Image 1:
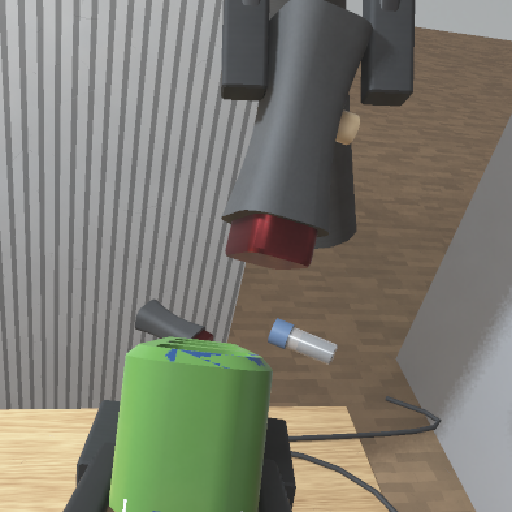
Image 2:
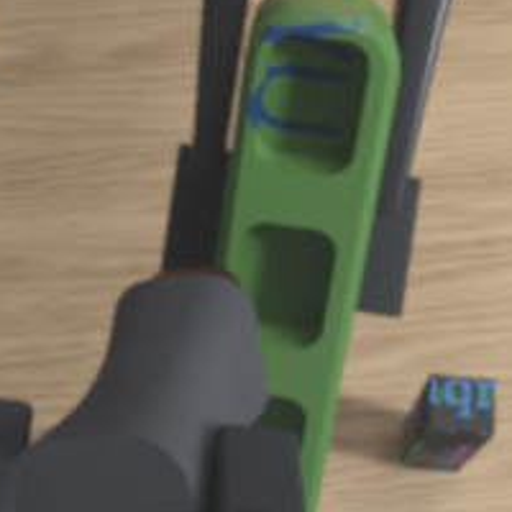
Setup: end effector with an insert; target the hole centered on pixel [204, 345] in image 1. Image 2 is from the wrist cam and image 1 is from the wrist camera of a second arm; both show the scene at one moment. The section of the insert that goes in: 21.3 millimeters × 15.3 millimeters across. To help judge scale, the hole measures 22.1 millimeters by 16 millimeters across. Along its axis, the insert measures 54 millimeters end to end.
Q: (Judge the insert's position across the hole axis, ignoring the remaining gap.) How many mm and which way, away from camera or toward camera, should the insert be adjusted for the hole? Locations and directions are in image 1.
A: 0.9 mm toward the camera.
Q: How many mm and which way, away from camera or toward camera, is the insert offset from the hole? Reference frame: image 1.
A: 0.9 mm away from the camera.
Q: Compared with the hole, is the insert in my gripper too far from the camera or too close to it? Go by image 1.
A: It's too far from the camera.
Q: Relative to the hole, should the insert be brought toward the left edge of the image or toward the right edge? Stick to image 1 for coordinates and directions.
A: It should be brought toward the left edge.
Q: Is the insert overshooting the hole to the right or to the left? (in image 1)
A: right
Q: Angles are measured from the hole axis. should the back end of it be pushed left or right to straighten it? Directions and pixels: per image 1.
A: left
